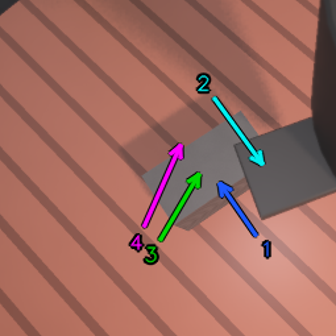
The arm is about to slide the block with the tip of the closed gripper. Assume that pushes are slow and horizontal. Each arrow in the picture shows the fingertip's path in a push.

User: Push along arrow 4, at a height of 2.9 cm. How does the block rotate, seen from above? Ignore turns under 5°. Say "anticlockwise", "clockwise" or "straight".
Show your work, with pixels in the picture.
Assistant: The push goes from (144, 226) to (180, 146).
In the picture, it goes mostly up.
The center of mass is at (213, 172).
The push's line passes left of the center of mass.
Pushing up, left of the center of mass, turns it clockwise.
Answer: clockwise
